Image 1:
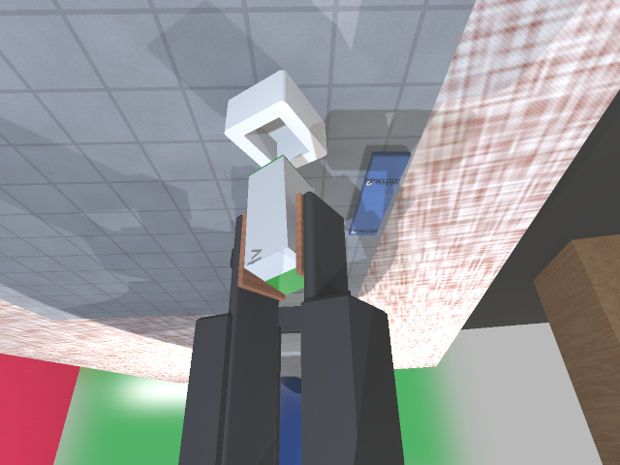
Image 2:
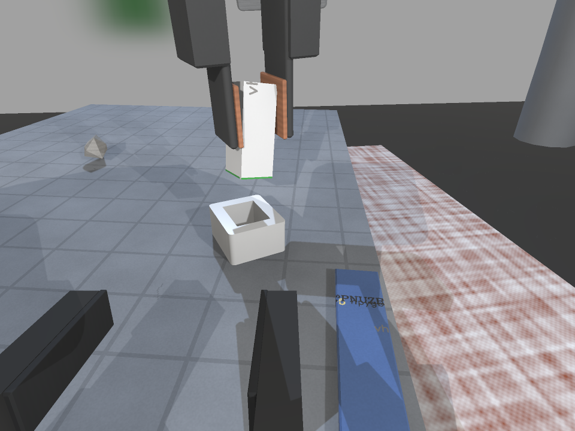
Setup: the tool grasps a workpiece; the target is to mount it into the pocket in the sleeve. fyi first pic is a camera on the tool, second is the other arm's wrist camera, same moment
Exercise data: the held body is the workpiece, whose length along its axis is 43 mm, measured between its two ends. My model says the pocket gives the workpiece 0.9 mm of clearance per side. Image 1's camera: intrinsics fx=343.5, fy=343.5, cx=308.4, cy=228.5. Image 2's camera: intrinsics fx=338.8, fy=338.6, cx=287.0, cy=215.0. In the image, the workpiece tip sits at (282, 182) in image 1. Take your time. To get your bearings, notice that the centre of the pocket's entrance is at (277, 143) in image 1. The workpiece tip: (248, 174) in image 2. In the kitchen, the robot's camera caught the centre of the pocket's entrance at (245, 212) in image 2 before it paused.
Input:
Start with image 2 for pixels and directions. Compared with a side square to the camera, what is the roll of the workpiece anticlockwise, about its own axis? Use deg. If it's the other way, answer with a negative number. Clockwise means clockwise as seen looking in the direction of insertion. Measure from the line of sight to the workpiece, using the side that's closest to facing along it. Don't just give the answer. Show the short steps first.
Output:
Across its tip, its midline runs from (232, 174) to (262, 173)
Square to the camera, that would run from (231, 173) to (264, 175)
So it's rolled about 23° anticlockwise
Answer: 23

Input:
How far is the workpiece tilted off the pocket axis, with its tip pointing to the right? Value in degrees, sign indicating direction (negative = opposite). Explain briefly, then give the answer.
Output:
Tip at (248, 174)
30 mm back along its center line: (250, 112)
If it were straight, that would be at (245, 113)
The difference has a component of 5.2 px to the right
At about 2.14 px/mm, that's 5.2 / 2.14 = 2.4 mm
Its tail end leans asin(2.4 / 30) = 5° that way, so its tip points to the left
Answer: -5

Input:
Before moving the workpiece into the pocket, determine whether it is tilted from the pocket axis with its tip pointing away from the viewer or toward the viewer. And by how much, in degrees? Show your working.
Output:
Tip at (248, 174)
30 mm back along its center line: (250, 112)
If it were straight, that would be at (245, 113)
The difference has a component of 2.5 px away from the viewer
At about 0.46 px/mm, that's 2.5 / 0.46 = 5.4 mm
Its tail end leans asin(5.4 / 30) = 10° that way, so its tip points toward the viewer
Answer: 10° toward
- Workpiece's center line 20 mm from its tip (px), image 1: (284, 219)
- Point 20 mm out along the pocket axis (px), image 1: (277, 181)
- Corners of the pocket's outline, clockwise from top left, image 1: (243, 135), (279, 117), (310, 151), (276, 166)
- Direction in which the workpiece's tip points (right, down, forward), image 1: [-0.08, -0.76, 0.65]
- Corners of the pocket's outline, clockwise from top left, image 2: (222, 206), (253, 200), (270, 218), (237, 226)
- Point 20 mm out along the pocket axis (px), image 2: (243, 177)
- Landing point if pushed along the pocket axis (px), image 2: (250, 211)
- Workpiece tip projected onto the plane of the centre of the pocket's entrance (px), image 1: (282, 141)
